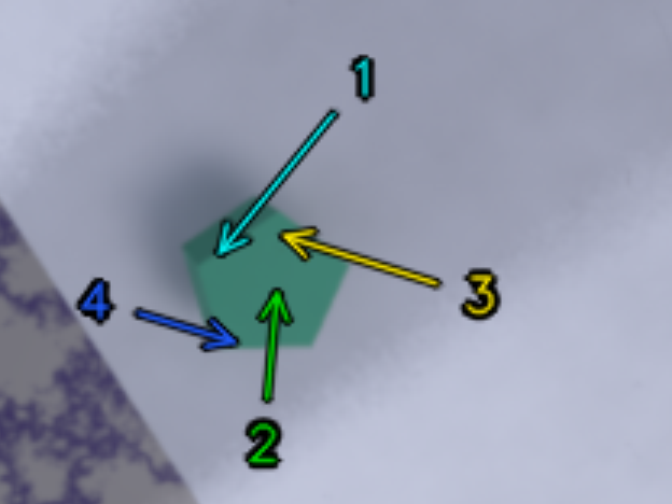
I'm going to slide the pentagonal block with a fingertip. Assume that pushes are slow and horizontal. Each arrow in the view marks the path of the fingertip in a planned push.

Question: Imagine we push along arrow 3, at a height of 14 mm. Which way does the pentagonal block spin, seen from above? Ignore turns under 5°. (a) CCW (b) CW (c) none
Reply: a
